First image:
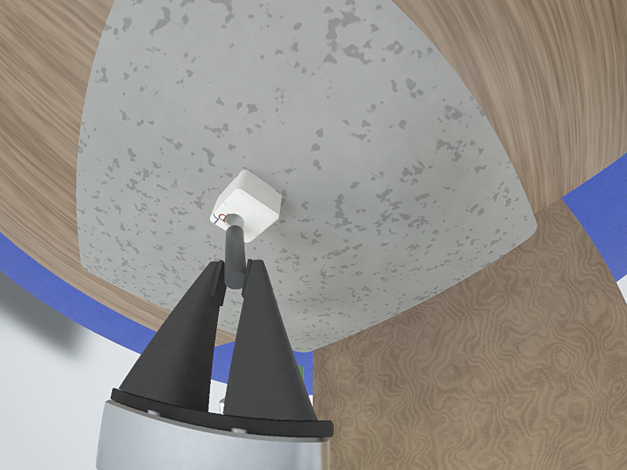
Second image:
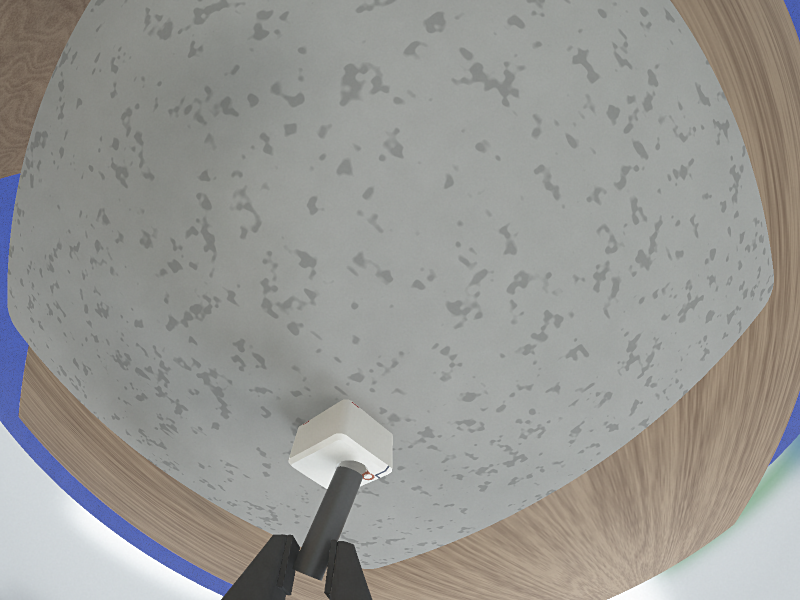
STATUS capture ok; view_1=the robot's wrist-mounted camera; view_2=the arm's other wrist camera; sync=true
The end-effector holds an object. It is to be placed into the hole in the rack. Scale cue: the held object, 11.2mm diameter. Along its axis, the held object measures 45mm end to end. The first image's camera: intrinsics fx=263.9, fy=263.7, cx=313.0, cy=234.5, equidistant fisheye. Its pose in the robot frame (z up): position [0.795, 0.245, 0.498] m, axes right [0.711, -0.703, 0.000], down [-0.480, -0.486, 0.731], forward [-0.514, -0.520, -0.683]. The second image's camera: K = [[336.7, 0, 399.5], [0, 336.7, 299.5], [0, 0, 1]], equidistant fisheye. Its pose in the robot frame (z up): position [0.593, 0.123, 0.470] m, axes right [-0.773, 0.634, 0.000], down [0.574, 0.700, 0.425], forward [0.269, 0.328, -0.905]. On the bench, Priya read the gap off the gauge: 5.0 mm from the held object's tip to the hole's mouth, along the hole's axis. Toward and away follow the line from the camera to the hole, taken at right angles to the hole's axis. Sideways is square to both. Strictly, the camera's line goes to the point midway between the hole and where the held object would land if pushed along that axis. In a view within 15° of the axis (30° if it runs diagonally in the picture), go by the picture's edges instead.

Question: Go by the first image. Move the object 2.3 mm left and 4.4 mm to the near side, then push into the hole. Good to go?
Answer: Not yet. Swing the object's rear end 7.8 degrees left and 19.6 degrees to the far side, pivoting on its tip. Then make that move, and guide it straight in.
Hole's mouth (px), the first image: [234, 221]
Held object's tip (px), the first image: [234, 233]
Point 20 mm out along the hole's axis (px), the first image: [227, 246]
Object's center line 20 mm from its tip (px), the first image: [235, 251]
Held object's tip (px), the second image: [349, 473]
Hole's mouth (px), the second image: [351, 470]
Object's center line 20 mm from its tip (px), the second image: [331, 516]
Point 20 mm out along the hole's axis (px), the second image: [346, 510]
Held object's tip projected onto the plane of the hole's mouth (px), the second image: [351, 463]
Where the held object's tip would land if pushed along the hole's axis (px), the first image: [236, 227]
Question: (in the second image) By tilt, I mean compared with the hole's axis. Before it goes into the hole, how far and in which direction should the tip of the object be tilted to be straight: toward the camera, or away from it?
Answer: 16.1° away from the camera
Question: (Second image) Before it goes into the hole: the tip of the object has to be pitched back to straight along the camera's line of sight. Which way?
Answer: Away from the lens
